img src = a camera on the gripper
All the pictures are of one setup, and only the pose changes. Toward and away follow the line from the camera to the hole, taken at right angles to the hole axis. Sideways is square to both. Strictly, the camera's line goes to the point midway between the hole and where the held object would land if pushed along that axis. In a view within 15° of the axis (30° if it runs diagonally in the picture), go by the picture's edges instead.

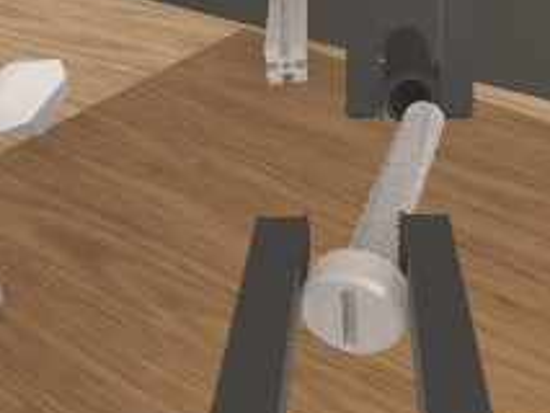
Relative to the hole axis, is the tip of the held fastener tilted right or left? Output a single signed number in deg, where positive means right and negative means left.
16.4
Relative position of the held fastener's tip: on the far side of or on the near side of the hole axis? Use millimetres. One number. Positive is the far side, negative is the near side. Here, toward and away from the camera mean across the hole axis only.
2
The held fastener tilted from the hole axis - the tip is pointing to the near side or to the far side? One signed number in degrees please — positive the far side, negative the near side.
-11.8
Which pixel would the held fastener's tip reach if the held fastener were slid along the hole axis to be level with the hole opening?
[423, 107]

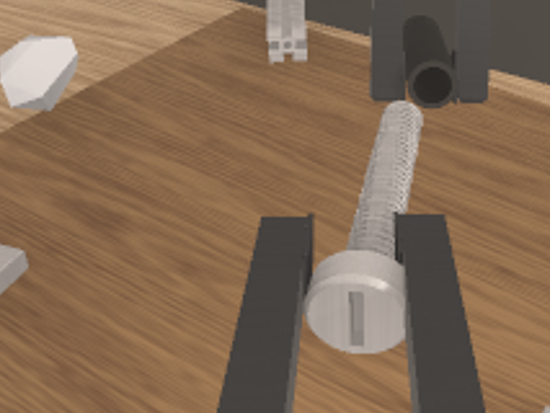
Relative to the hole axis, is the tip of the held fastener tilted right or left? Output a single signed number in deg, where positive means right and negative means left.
12.2
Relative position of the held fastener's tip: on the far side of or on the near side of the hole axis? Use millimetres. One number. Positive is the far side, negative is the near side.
-2
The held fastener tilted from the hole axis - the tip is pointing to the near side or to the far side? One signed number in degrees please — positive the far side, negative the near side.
-9.3
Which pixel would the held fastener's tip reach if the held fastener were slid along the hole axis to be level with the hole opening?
[398, 85]

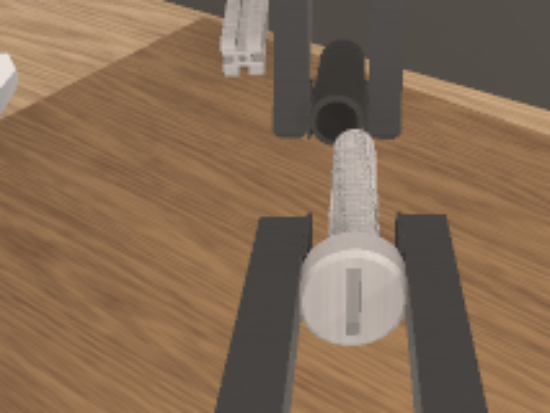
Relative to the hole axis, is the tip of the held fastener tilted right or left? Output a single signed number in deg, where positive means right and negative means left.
-0.8
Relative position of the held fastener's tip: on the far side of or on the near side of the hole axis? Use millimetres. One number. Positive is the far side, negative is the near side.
4
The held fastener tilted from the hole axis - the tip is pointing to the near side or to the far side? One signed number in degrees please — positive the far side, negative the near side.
0.4
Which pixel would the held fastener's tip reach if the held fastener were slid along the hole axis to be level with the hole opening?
[355, 136]

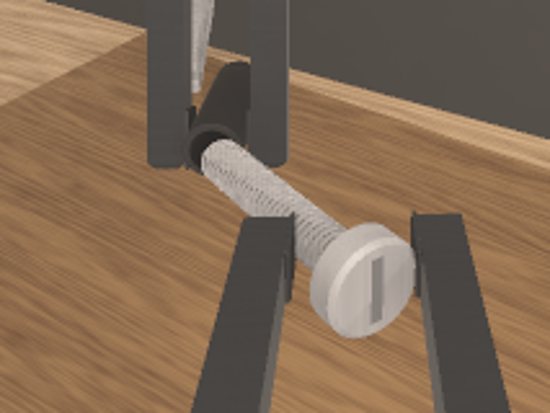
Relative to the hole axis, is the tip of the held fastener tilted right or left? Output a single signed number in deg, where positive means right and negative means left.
-31.6
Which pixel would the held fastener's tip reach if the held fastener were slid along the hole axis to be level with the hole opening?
[223, 150]

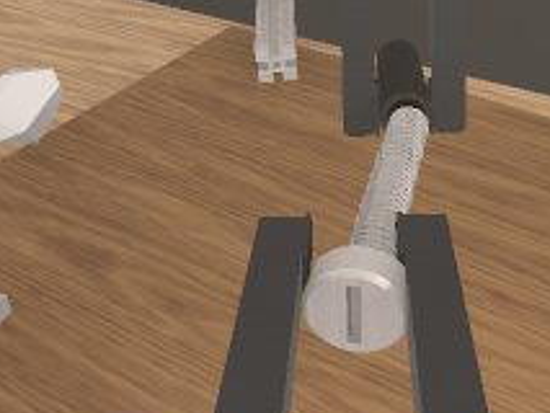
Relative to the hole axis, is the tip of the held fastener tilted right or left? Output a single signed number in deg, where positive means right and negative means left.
13.3
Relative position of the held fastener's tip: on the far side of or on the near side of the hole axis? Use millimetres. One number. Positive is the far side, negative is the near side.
-4
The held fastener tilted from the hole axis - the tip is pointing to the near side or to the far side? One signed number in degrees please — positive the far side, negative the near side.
-7.2
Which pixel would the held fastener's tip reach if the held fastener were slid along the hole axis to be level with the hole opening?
[406, 104]

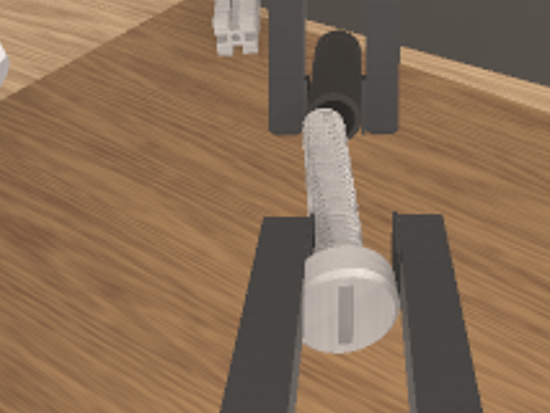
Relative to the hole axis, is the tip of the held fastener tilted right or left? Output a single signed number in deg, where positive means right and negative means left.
-6.0
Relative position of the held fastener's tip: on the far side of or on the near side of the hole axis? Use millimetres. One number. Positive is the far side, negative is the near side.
-1
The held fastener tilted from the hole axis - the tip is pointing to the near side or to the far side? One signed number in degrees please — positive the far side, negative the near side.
-4.7
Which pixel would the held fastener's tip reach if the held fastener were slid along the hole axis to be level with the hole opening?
[324, 116]

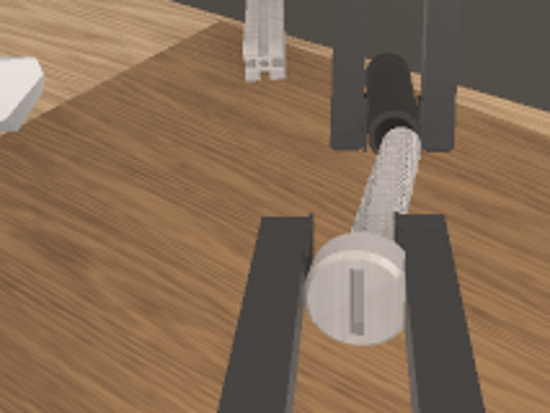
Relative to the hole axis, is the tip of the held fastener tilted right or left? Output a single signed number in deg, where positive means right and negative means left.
9.9
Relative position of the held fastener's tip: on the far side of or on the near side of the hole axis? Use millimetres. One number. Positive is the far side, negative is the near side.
-1
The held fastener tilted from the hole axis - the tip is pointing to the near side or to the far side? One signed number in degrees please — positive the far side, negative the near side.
1.0
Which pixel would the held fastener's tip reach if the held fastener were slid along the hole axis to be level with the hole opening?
[400, 130]

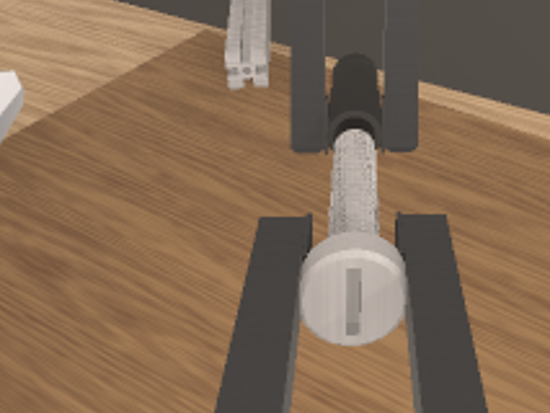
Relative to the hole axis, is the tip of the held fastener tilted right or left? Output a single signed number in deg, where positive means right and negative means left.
0.0
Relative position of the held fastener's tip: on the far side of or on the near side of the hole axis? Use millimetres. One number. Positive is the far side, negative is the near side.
0
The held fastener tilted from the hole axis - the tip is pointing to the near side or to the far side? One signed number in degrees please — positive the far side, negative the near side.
0.0
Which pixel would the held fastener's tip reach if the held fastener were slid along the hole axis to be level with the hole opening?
[354, 136]
